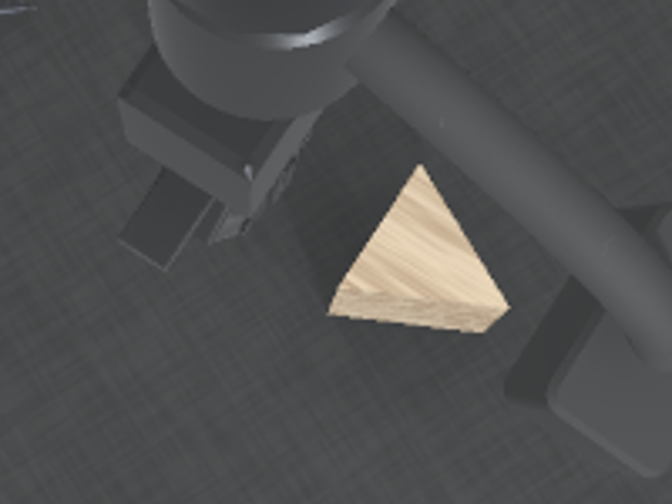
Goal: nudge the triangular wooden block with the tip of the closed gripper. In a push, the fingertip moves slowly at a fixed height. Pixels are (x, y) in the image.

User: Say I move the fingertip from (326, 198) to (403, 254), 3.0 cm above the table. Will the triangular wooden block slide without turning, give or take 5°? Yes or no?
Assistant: Yes
